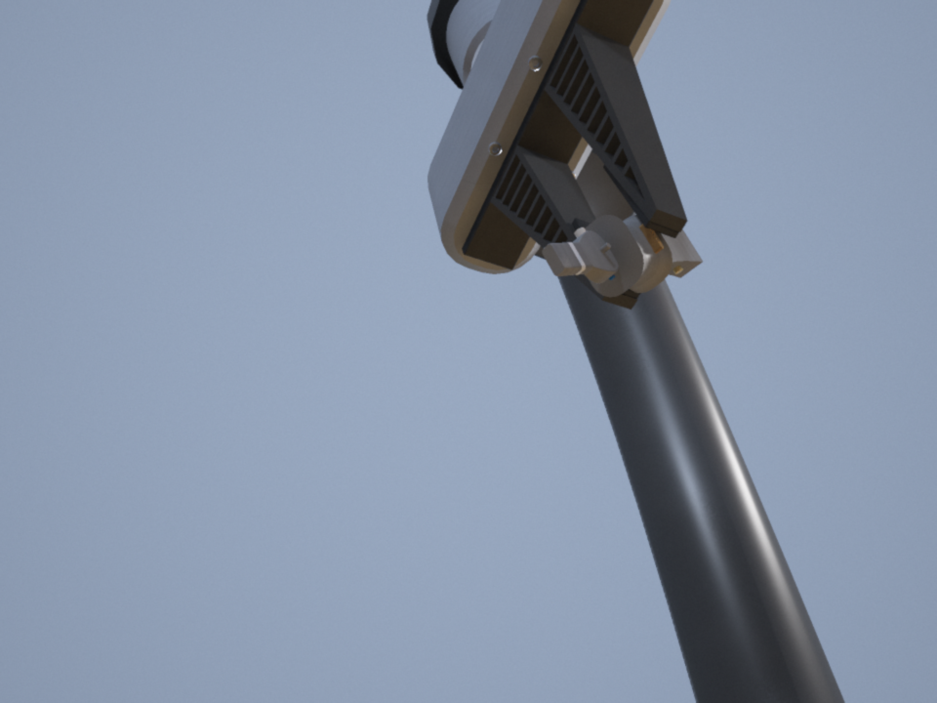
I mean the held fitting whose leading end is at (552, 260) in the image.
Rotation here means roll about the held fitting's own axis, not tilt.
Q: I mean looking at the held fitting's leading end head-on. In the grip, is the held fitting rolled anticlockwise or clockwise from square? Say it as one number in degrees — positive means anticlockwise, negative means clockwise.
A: -21
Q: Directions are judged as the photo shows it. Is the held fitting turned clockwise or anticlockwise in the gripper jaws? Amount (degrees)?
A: clockwise, 21°
